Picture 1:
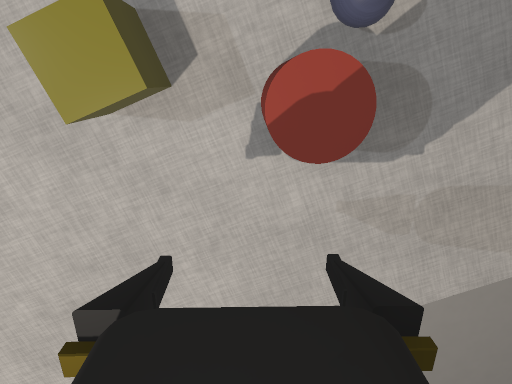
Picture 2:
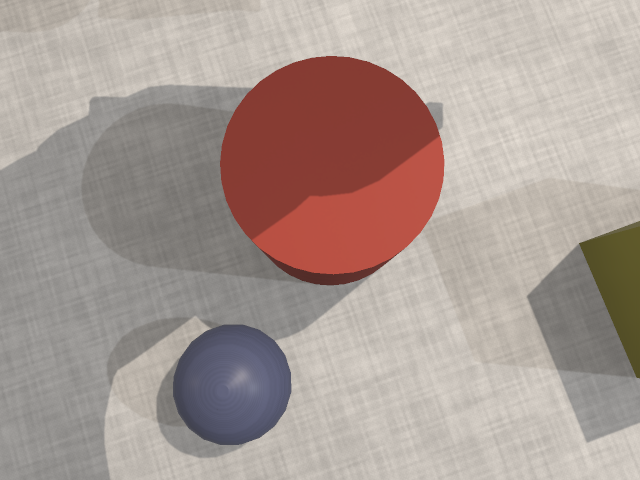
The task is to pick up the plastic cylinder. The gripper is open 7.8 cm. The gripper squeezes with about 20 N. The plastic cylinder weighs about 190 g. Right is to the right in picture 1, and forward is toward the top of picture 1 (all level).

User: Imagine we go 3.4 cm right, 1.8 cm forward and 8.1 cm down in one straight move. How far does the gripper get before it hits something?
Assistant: All the way
